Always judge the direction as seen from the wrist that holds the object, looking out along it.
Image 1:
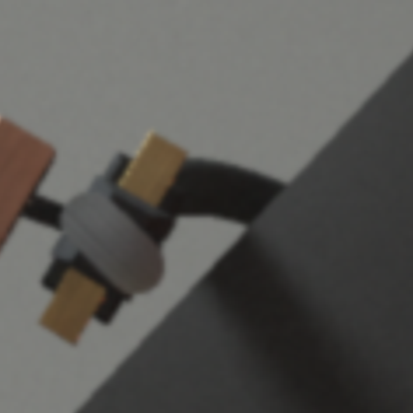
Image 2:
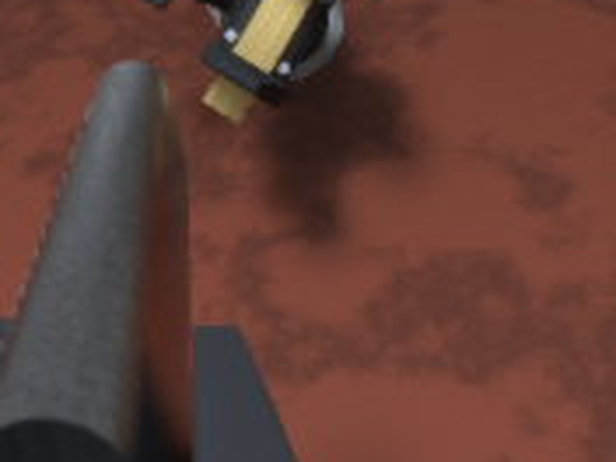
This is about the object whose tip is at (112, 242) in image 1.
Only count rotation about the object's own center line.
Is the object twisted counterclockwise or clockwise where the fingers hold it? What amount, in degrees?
counterclockwise, 13.7°
